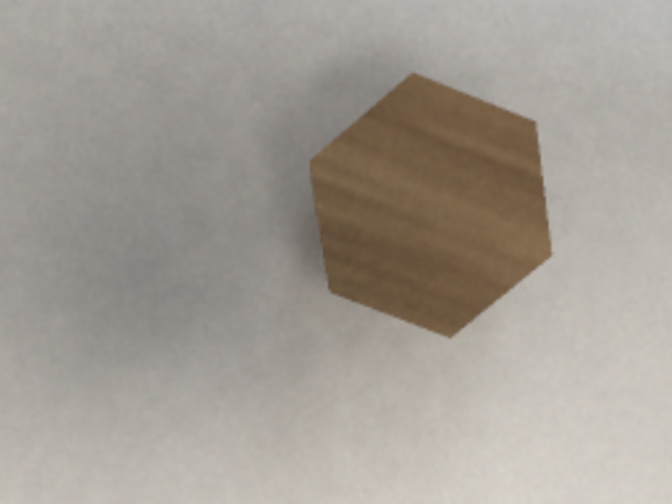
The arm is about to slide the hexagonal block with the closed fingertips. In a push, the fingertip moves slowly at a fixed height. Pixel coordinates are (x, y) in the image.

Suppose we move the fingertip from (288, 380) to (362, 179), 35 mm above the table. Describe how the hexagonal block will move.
It slides, and turns clockwise by about 45° (seen from above).

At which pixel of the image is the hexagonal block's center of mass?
(420, 216)
